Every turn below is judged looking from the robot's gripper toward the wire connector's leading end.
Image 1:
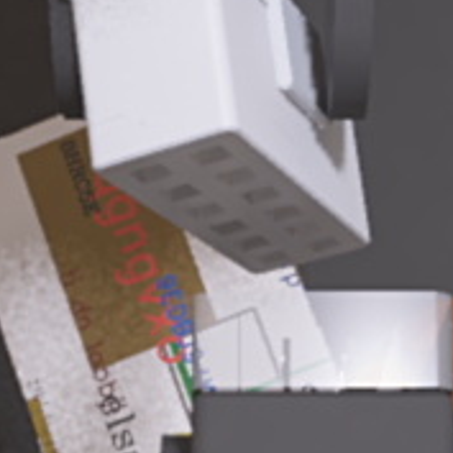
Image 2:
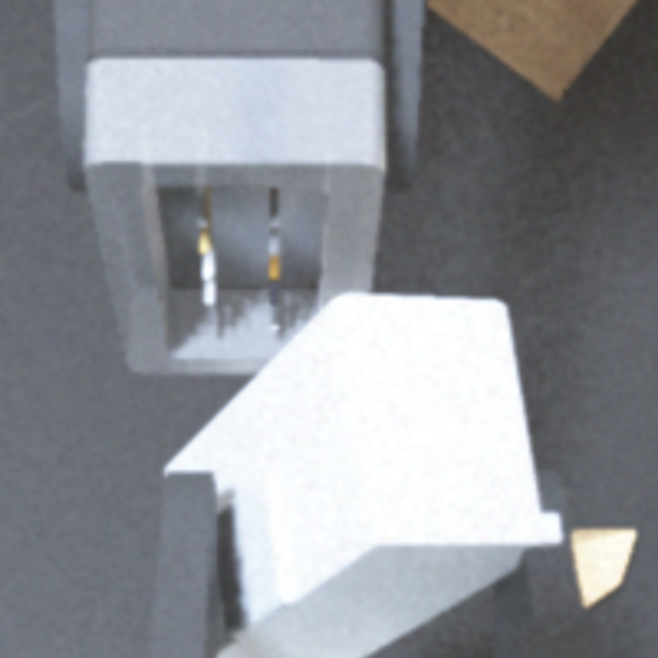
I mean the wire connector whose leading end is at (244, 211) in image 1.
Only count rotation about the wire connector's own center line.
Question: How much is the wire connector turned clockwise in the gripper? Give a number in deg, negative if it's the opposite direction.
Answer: 23
